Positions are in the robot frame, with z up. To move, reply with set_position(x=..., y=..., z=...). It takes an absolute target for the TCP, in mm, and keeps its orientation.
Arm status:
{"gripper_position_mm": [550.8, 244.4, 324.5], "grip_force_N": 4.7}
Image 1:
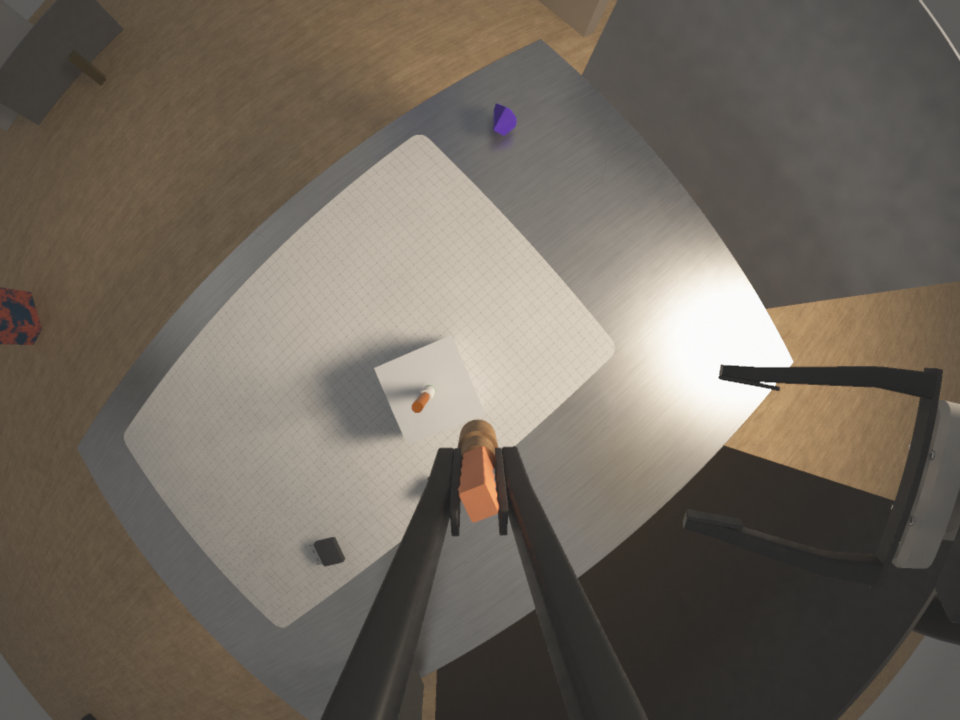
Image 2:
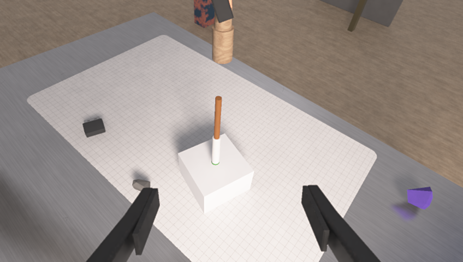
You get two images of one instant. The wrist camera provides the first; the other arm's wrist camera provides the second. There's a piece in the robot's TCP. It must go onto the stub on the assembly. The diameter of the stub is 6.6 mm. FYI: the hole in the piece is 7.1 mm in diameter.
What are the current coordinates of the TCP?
[550.8, 244.4, 324.5]
